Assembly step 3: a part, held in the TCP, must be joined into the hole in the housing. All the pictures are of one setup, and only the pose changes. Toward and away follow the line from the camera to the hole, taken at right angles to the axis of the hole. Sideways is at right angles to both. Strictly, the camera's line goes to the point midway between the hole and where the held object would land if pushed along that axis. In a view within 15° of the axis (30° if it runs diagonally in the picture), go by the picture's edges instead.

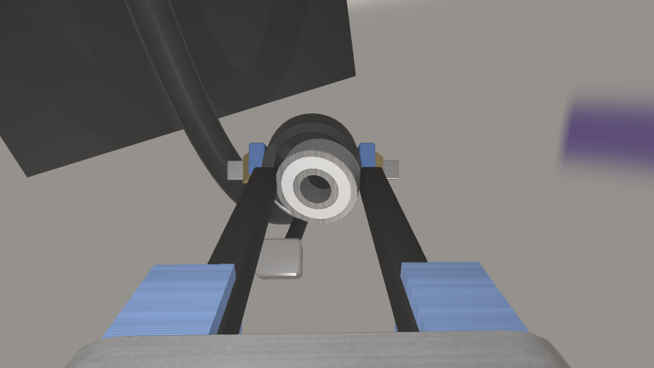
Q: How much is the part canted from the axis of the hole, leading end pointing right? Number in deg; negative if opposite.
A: +13
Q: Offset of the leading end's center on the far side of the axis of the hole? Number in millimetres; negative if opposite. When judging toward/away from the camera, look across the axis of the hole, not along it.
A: -0.4
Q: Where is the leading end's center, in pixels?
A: (321, 175)
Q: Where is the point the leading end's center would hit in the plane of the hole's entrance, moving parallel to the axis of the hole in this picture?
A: (321, 170)

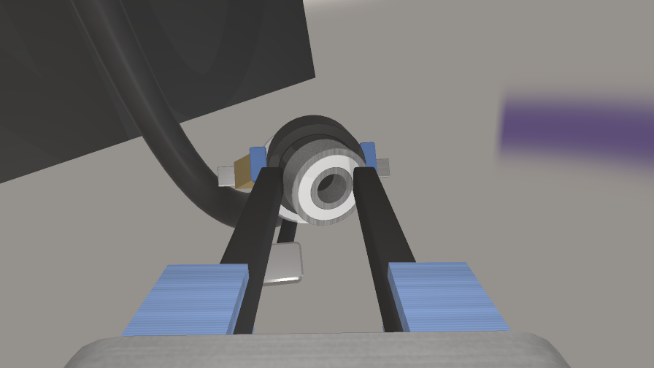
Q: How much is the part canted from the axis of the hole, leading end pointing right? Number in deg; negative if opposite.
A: -13
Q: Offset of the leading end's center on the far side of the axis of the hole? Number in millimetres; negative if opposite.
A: -0.2
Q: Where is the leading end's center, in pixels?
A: (320, 177)
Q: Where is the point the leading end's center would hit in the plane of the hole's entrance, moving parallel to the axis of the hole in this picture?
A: (318, 172)

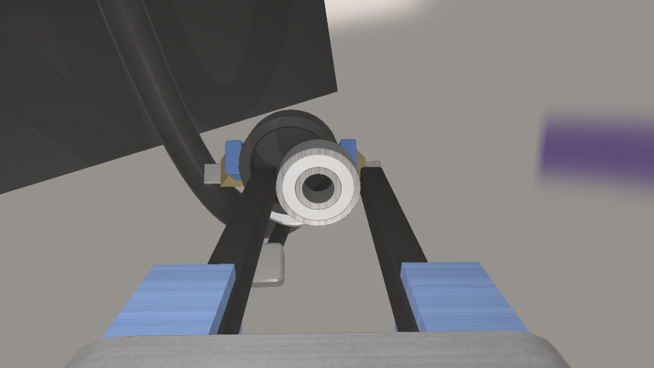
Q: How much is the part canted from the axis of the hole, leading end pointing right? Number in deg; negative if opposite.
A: +3
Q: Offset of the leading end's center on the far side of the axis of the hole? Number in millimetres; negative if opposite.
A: +5.6
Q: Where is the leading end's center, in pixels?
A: (318, 177)
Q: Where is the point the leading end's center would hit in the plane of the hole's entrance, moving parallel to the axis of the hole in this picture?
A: (318, 176)

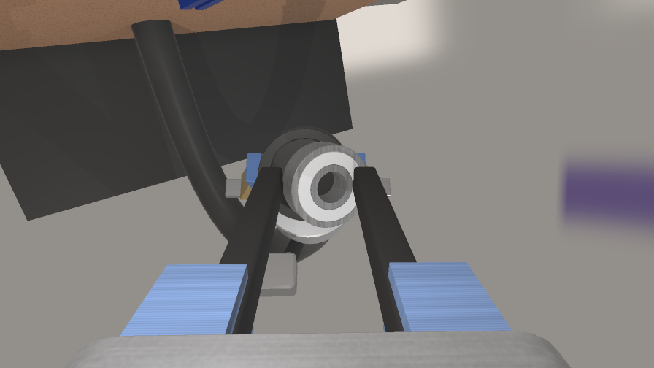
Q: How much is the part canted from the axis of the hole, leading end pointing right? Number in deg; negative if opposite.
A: -23
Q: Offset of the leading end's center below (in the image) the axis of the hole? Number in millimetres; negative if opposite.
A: -1.1
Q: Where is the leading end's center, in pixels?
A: (320, 181)
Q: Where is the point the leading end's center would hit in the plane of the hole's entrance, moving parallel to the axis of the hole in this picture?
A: (320, 174)

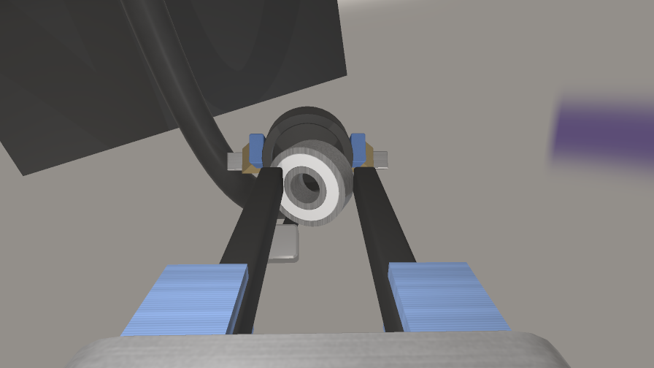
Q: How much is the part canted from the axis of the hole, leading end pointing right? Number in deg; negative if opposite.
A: +24
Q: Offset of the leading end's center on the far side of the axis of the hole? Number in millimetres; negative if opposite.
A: +1.7
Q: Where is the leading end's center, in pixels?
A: (316, 178)
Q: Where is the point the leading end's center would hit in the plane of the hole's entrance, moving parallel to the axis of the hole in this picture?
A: (315, 161)

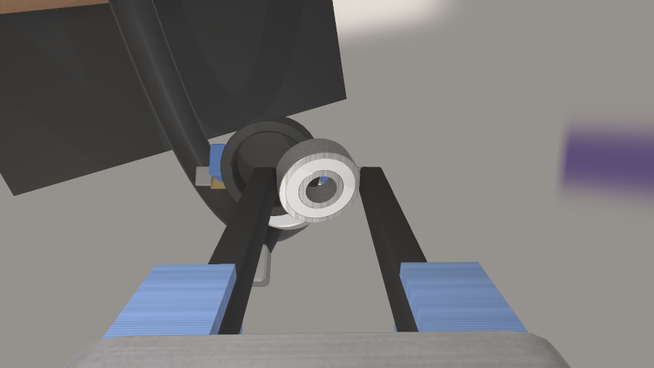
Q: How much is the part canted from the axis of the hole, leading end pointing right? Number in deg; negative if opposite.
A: -16
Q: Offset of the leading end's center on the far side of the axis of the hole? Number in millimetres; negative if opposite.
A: -7.0
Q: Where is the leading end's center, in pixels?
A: (314, 174)
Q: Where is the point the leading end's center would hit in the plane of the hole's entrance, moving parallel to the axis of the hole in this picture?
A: (315, 169)

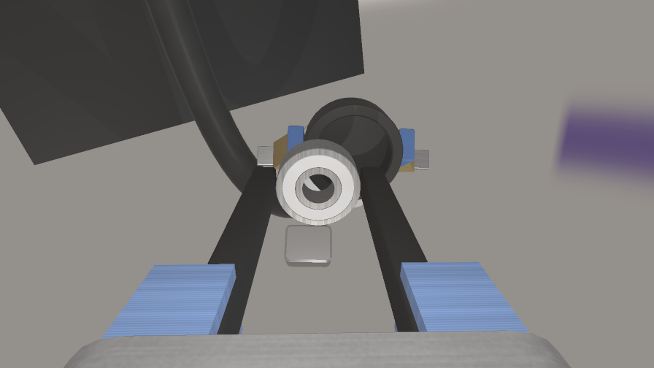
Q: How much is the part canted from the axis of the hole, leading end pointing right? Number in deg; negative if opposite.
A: -1
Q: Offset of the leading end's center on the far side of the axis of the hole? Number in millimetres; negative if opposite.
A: +6.8
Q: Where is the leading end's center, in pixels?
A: (317, 177)
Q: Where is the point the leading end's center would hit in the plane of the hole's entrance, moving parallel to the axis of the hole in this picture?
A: (317, 171)
